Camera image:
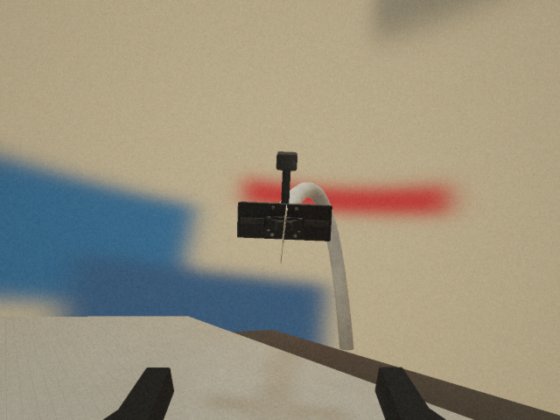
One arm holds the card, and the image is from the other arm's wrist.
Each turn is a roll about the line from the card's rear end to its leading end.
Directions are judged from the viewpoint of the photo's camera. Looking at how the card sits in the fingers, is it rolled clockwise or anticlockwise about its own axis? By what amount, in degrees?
Clockwise, 4.2°
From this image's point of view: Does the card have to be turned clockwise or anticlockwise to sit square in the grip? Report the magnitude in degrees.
Anticlockwise, 4.2°
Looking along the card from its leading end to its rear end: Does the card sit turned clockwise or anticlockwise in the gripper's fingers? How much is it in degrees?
Clockwise, 4.2°
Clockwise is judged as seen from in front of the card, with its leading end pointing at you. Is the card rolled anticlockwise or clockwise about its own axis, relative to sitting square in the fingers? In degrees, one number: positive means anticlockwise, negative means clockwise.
-4.2
